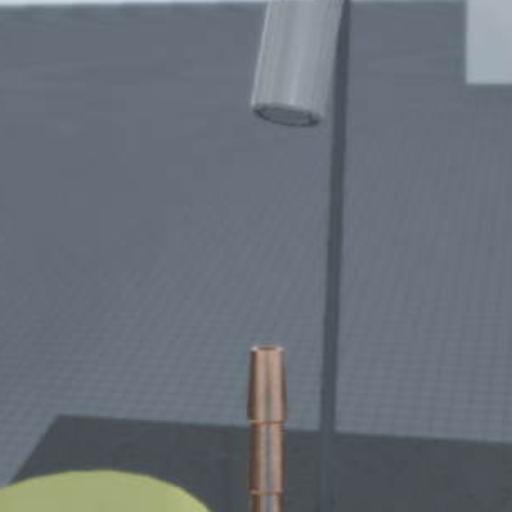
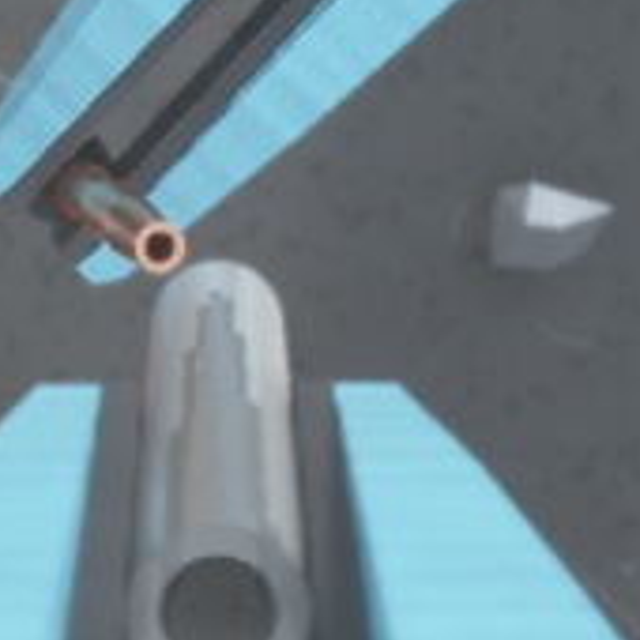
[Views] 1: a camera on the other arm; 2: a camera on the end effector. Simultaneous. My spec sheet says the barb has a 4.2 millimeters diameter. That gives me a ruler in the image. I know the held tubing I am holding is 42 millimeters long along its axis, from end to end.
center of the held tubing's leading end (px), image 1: (286, 117)
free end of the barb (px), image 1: (267, 348)
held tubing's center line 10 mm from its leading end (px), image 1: (303, 17)
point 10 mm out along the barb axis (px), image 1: (267, 249)
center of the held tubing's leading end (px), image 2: (217, 323)
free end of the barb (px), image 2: (160, 247)
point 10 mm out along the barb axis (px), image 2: (200, 277)
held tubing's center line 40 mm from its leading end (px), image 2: (218, 592)
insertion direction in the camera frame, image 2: [-0.28, -0.06, 0.96]
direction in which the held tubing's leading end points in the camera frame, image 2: [-0.02, -0.10, 0.99]
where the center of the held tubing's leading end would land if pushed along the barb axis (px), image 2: (122, 247)
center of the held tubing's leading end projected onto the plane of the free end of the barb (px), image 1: (285, 346)
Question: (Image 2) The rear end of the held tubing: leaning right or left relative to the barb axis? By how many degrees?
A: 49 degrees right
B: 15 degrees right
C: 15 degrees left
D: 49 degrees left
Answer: C
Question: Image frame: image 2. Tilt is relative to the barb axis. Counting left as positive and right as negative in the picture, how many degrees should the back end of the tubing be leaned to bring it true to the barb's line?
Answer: -15°
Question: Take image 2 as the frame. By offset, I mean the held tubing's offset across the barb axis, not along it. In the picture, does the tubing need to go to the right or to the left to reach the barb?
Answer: It needs to go to the right.
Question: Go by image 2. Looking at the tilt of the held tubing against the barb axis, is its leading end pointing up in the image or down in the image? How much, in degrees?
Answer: up, 3 degrees
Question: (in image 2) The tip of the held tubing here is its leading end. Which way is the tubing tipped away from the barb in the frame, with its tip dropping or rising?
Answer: rising
